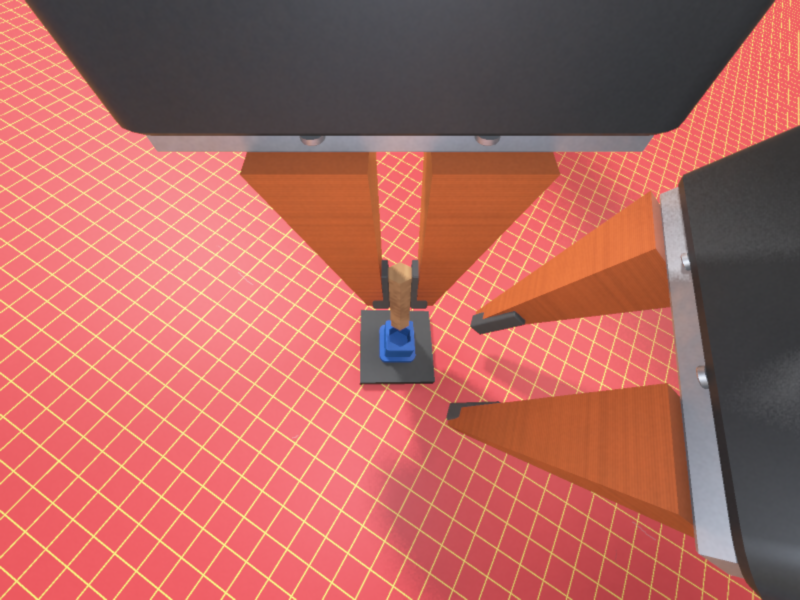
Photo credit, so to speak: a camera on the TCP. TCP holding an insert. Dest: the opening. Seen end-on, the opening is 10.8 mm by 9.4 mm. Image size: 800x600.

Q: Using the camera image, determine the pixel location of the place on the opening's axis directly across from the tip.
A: [400, 334]
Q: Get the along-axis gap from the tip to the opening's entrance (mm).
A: 0.8 mm
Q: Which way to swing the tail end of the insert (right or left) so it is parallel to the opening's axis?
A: right
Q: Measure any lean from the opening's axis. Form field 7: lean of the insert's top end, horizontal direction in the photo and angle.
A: Left, 8°
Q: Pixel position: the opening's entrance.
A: [400, 335]
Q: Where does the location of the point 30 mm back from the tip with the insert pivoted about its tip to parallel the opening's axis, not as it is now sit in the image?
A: [410, 290]
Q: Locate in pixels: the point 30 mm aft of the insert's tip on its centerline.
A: [400, 286]
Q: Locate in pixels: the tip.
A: [400, 320]
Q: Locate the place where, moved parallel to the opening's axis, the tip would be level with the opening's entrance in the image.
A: [399, 321]
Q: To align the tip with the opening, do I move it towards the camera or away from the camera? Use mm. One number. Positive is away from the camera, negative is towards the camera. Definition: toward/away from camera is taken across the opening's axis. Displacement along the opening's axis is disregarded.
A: -6.3
